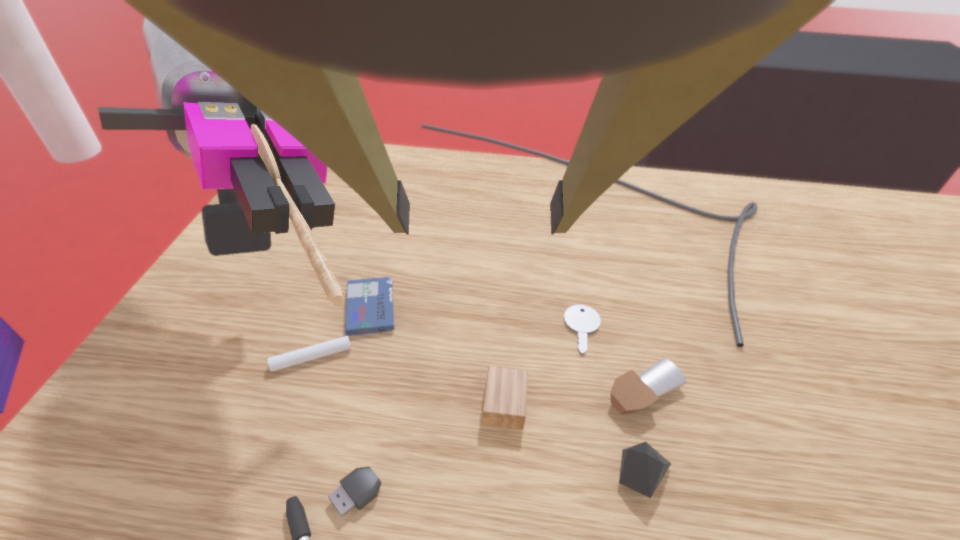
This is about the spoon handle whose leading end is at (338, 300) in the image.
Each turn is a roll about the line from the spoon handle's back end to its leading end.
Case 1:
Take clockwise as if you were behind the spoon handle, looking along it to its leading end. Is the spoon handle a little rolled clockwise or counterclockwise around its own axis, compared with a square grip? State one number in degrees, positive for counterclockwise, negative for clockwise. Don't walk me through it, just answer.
-15
